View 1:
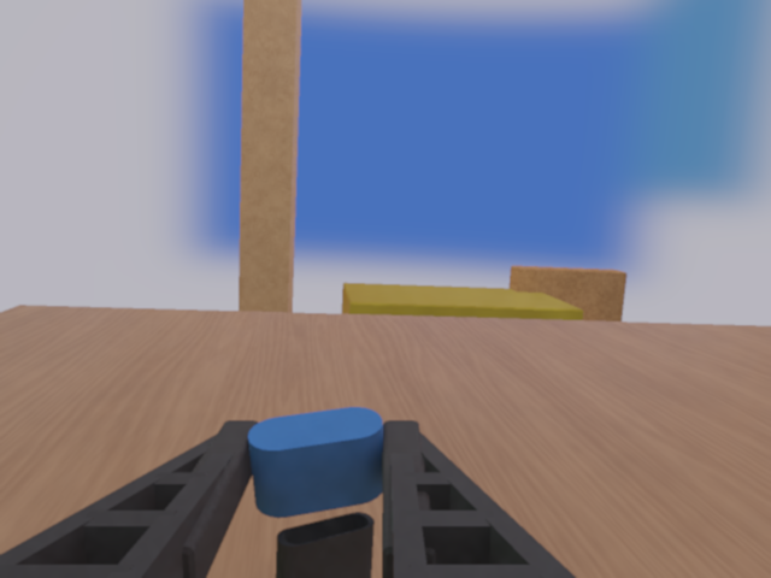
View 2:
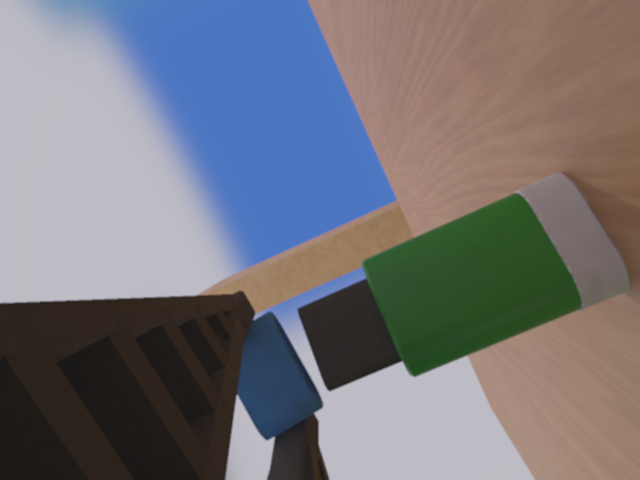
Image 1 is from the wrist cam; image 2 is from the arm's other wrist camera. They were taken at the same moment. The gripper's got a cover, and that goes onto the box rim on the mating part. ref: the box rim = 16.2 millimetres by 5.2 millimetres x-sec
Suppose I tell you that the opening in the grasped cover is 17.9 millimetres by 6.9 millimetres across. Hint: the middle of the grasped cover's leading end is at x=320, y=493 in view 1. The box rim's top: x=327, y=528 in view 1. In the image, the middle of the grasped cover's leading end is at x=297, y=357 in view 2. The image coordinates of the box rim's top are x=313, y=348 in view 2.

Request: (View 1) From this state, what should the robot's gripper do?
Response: Tilt the cover's rear end 5 degrees right and 9 degrees away from the camera, pivoting on its leading end. Twist it 16 degrees counterclockwise, as seen from its rear end. Shift the cover 1.2 mm right and 3.0 mm towards the camera. Then push it straight on.

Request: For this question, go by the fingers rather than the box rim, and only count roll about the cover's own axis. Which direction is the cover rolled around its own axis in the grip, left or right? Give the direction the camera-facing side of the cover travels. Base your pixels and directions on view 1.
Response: right

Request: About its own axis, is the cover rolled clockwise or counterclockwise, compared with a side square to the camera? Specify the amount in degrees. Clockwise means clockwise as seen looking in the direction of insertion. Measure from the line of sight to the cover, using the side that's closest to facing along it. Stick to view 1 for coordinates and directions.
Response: counterclockwise, 6 degrees
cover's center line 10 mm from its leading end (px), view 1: x=317, y=438
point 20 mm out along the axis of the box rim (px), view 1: x=332, y=406
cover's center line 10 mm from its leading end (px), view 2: x=251, y=384
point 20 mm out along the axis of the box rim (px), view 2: x=217, y=389
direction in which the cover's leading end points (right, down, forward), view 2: [0.87, -0.50, 0.04]
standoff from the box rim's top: 4.4 mm
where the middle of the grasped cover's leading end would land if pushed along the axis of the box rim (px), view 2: x=317, y=349
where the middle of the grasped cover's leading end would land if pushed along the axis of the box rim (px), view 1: x=319, y=518
